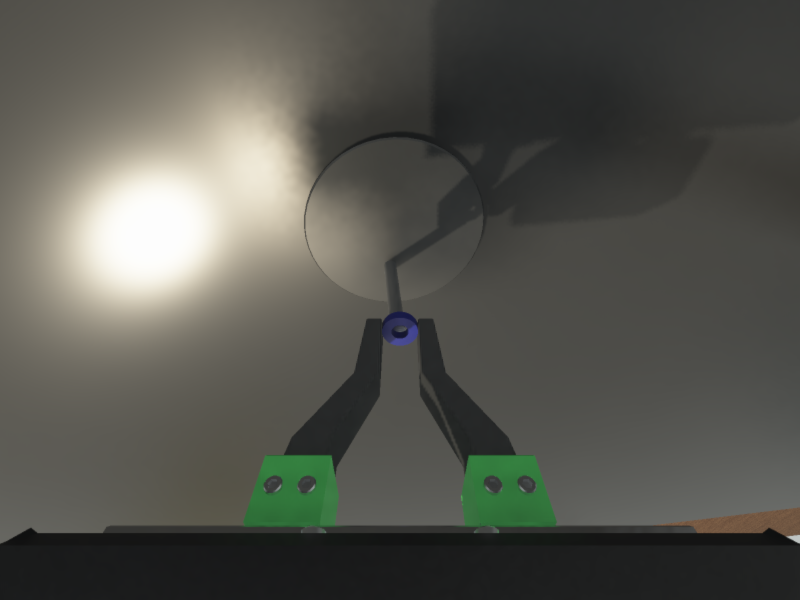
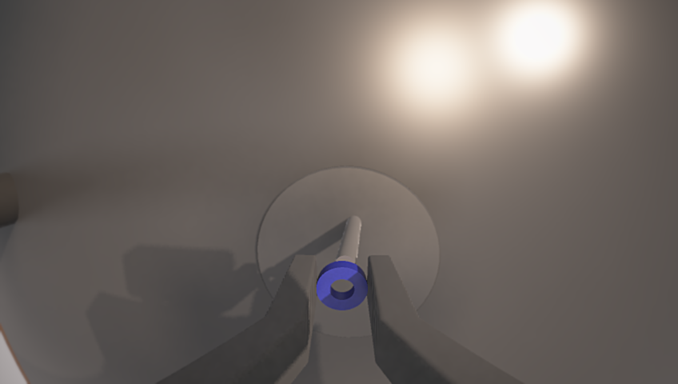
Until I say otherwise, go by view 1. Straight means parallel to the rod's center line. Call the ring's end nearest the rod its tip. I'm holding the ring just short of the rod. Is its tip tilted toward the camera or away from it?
Away from the camera.
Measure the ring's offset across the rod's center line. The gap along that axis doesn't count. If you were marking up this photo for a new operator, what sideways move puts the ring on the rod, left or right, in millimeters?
Left, 1 mm
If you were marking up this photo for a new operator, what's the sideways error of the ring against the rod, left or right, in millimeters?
Right, 1 mm
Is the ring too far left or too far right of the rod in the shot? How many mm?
Right, 1 mm
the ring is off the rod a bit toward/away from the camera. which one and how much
toward, 4 mm
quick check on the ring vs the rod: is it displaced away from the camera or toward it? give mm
toward the camera, 4 mm
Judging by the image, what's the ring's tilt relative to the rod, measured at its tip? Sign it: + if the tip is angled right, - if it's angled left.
5°
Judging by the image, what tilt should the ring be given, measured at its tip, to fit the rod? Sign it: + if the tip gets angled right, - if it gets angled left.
-5°
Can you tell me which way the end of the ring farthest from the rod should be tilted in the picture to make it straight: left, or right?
Right
